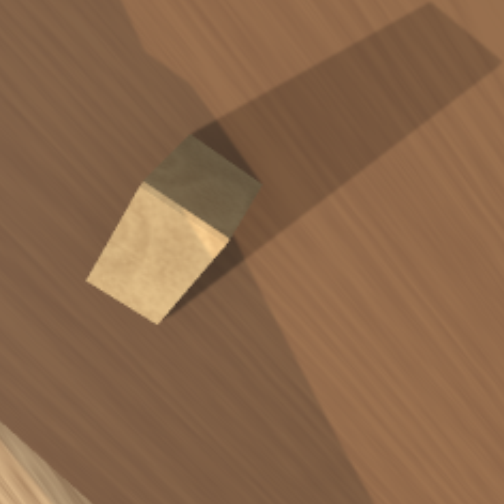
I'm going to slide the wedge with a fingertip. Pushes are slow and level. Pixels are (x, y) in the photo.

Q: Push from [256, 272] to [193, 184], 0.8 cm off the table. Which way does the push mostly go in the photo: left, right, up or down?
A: up

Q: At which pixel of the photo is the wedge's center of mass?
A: [175, 229]

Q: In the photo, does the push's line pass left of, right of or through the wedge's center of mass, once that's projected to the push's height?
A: Right of it

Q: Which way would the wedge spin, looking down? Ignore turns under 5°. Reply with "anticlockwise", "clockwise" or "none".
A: anticlockwise
